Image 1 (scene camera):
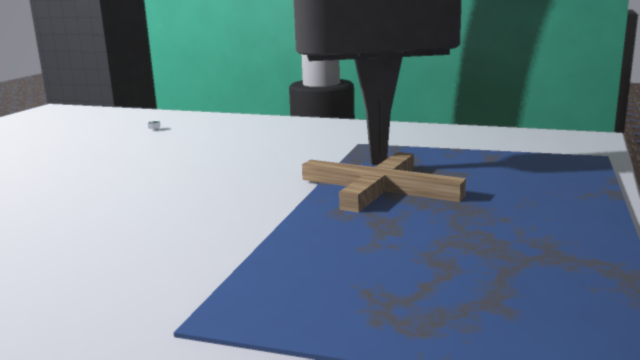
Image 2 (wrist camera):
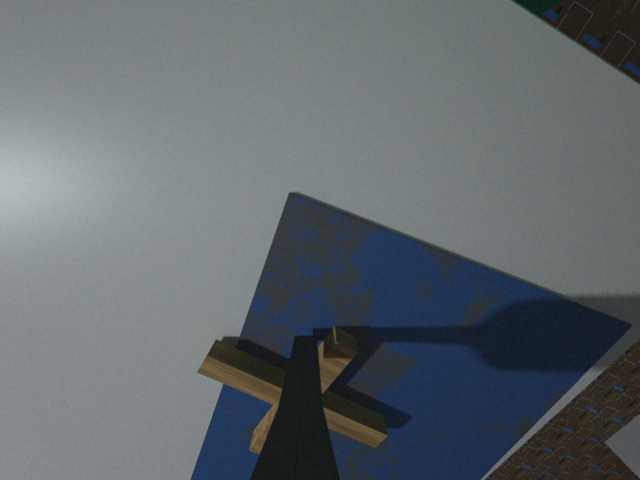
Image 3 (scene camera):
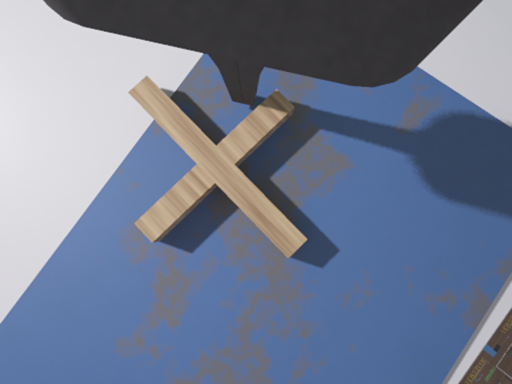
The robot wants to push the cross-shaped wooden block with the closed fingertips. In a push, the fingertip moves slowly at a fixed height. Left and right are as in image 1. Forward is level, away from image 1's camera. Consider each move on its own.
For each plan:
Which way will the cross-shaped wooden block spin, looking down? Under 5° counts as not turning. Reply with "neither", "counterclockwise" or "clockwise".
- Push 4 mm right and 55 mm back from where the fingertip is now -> clockwise
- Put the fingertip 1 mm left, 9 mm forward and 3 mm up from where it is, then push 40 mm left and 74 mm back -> counterclockwise
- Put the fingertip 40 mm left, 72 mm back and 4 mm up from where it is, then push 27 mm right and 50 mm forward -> clockwise
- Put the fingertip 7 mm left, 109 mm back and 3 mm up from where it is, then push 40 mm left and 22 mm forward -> clockwise
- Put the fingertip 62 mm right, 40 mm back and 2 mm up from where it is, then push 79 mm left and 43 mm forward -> counterclockwise
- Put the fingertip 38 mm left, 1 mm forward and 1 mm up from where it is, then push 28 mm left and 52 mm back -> counterclockwise
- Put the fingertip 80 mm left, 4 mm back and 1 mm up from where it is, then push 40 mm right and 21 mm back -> neither
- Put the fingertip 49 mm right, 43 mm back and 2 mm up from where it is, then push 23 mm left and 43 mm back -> clockwise
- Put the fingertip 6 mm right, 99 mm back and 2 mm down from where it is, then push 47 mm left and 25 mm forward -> clockwise
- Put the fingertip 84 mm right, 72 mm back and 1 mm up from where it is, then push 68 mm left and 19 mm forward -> clockwise
